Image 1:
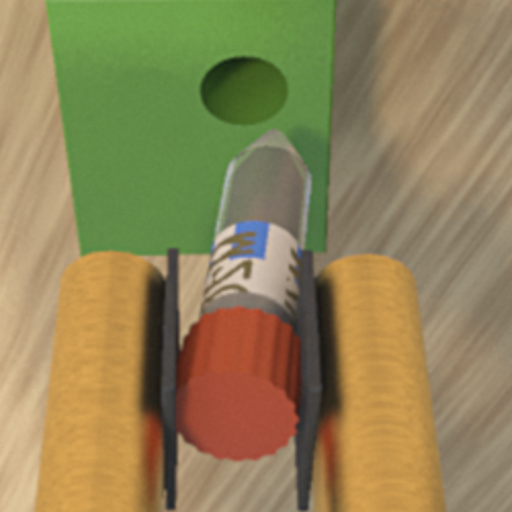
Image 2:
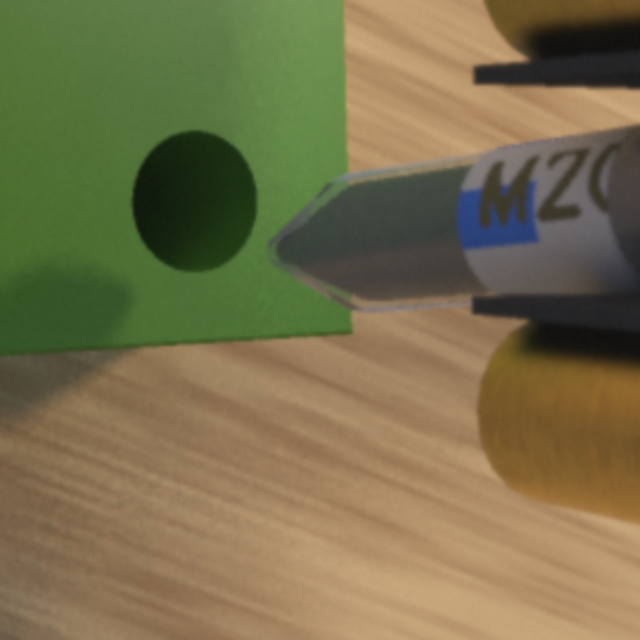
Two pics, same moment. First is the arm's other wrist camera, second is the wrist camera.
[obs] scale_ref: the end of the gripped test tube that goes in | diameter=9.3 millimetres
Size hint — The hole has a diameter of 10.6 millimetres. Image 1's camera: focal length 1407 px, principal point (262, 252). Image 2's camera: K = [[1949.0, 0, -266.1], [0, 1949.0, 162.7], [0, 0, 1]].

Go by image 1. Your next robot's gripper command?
Tilt the gripped test tube's back end 6 degrees right and 6 degrees to the far side, pivoting on its leading end. Move the gripped test tube 3 mm left and 1 mm to the far side. Then guide it straight in.
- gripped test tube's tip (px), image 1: (275, 137)
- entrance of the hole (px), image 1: (244, 91)
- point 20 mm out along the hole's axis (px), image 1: (245, 206)
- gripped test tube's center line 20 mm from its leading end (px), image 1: (258, 247)
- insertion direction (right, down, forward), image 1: [-0.02, -0.71, 0.70]
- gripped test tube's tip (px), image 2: (280, 252)
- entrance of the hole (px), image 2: (195, 201)
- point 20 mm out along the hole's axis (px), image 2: (358, 205)
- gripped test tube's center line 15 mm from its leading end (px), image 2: (436, 233)
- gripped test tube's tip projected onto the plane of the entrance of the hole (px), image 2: (207, 247)
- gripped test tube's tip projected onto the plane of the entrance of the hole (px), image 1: (272, 85)
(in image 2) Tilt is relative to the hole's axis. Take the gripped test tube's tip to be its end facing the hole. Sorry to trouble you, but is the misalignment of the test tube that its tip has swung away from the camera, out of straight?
No
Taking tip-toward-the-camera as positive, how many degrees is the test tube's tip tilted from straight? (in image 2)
6 degrees
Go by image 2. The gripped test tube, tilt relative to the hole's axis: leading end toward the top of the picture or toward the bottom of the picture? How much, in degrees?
7 degrees down
